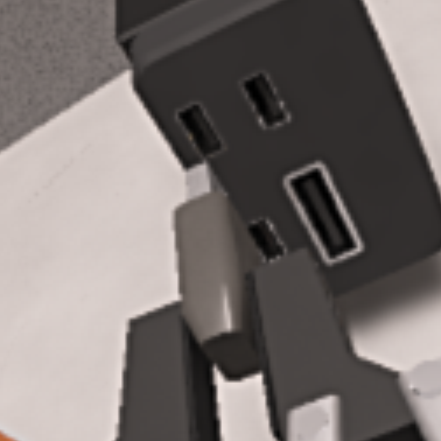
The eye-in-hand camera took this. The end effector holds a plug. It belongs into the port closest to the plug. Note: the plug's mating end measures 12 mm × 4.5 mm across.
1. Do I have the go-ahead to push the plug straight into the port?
Yes. It's lined up and straight, so slide it straight in.
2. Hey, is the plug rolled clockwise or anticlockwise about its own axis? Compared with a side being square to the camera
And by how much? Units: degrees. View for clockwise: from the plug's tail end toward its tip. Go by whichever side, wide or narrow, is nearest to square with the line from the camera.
anticlockwise, 19 deg
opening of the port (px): (200, 131)
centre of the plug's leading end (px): (209, 189)
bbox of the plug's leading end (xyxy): [184, 160, 234, 216]
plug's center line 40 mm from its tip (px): (232, 350)
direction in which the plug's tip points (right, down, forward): [0.00, -0.58, 0.82]
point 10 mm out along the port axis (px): (205, 158)
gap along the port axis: 20.0 mm
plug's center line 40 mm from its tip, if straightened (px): (233, 350)
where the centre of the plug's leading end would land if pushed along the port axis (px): (200, 130)
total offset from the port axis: 0.1 mm
